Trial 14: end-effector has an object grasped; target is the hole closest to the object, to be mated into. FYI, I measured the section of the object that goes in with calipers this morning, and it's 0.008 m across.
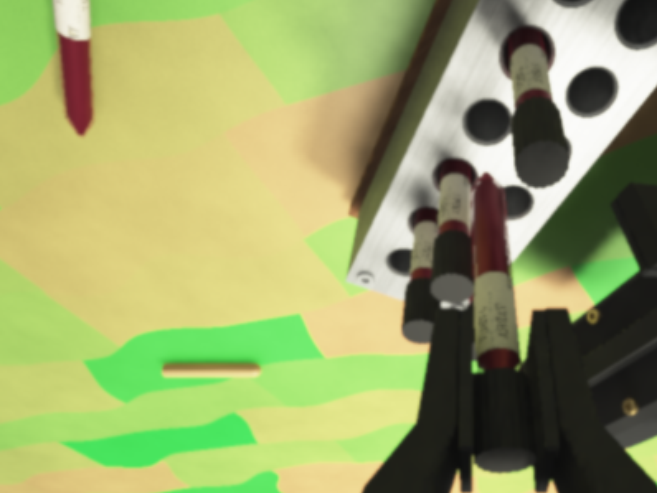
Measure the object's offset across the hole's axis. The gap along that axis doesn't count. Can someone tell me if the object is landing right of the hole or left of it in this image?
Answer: It's landing left of it.

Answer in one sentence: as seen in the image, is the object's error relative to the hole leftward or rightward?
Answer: Its error is leftward.

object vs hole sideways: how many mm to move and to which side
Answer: 0.8 mm, right

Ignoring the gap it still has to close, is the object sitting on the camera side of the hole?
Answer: No

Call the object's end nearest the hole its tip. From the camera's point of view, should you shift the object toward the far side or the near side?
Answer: The near side
